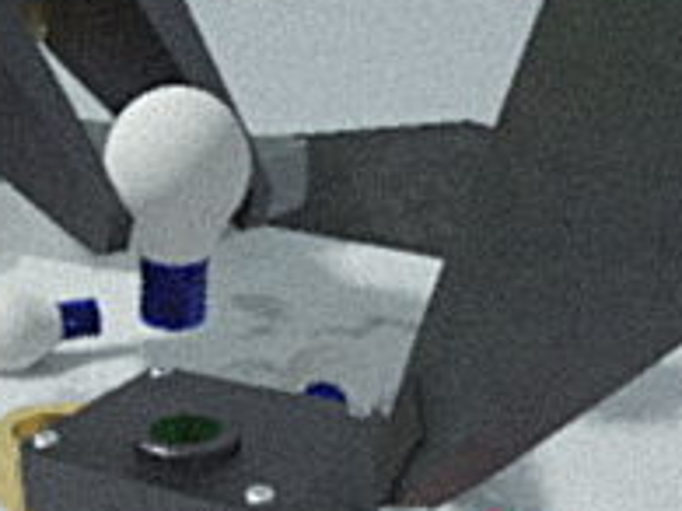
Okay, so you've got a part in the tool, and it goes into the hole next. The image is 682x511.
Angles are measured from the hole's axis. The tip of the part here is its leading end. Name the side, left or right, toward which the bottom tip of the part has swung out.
left
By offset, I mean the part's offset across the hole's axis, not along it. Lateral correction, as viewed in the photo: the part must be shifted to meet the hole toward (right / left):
Right
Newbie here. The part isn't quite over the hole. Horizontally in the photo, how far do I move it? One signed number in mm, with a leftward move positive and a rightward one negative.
-2.4 mm
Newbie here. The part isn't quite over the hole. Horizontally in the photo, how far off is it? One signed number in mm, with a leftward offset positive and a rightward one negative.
+2.4 mm
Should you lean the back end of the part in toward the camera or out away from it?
away
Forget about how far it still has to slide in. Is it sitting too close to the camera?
No
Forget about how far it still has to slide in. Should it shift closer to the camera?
Yes
